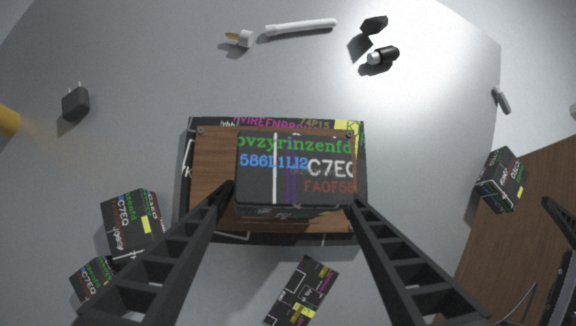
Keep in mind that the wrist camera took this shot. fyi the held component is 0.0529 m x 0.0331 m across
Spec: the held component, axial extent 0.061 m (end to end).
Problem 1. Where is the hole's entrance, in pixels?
(276, 194)

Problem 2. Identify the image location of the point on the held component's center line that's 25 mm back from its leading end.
(283, 184)

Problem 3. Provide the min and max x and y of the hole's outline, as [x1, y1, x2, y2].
[236, 168, 315, 219]

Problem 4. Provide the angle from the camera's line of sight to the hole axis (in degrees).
7°

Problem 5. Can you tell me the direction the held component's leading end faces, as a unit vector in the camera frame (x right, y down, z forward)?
[-0.19, 0.29, 0.94]

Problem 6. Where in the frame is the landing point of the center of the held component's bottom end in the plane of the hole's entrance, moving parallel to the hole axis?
(276, 193)

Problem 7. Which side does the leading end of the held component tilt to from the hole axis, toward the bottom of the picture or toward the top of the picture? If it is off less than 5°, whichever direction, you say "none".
none

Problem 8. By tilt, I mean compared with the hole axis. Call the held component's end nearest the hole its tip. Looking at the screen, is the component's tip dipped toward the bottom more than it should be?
Yes

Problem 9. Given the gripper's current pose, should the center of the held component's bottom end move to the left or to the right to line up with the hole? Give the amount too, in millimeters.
0 mm

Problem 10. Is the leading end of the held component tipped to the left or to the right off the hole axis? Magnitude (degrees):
Left, 9°

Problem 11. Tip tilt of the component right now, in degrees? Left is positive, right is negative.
+9°
